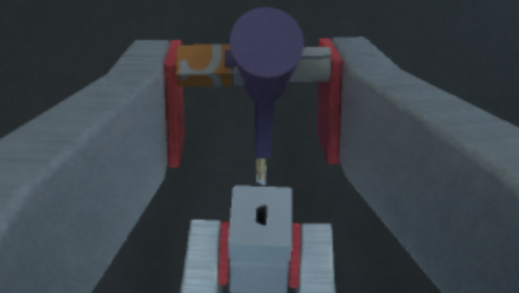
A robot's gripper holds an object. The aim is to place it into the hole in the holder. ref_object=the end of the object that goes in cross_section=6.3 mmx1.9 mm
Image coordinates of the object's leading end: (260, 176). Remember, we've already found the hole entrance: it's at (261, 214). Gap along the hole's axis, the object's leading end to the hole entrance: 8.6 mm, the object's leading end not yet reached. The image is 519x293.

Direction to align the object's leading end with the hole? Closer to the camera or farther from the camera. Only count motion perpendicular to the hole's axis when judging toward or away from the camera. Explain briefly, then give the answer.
Tip at (260, 176), hole at (261, 214)
Gap along the axis ≈ 8.6 mm
Pushed straight in, it lands at (259, 198)
Its miss has a component of 16.3 px farther from the camera
Scale that way ≈ 2.91 px/mm
Offset = 16.3 / 2.91 = 5.6 mm
Answer: Closer
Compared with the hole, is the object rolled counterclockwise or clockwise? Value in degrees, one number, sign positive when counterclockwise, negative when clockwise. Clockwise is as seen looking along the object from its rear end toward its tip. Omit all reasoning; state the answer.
4
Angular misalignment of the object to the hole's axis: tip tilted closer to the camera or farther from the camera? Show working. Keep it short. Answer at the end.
If it were straight, the object would be seen about 44° from end-on
It's seen about 23° from end-on
Its rear end leans 44 - 23 = 21° closer to the camera, so its tip points farther from the camera
Answer: Farther
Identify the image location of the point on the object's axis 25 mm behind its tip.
(262, 131)
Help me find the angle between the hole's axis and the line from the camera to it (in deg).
40
